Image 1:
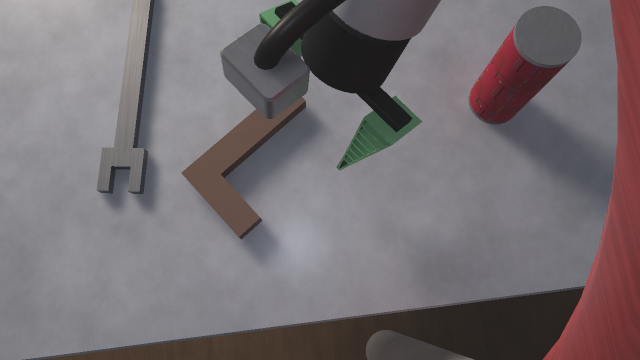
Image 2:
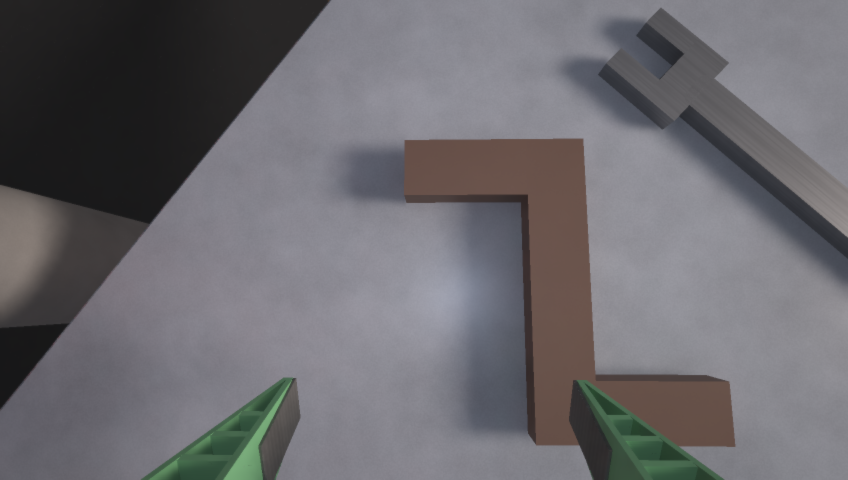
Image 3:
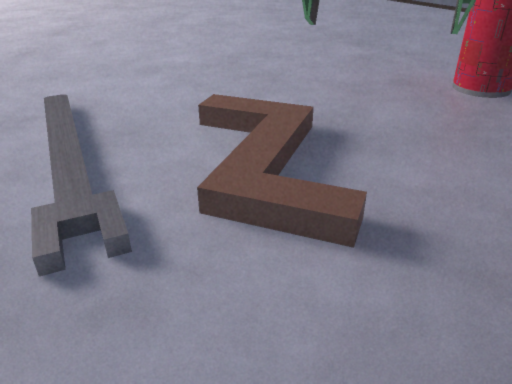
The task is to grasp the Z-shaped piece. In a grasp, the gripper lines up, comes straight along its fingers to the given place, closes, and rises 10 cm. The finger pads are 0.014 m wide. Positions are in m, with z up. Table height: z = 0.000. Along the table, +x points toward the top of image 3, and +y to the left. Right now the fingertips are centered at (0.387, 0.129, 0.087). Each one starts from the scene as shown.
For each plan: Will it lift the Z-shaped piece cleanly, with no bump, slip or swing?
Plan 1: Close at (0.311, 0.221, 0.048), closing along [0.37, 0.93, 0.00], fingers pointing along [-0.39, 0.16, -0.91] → No
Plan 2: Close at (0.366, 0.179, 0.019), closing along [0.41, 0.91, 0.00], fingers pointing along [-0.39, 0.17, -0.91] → Yes
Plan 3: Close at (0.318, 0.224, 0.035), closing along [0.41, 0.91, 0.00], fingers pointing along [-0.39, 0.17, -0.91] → No
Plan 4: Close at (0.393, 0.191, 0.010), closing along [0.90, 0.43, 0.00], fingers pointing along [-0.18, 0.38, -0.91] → No
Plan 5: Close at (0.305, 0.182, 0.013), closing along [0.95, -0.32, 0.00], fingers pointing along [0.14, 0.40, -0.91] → Yes
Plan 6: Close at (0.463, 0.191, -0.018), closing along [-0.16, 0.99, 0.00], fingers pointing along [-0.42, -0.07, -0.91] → No
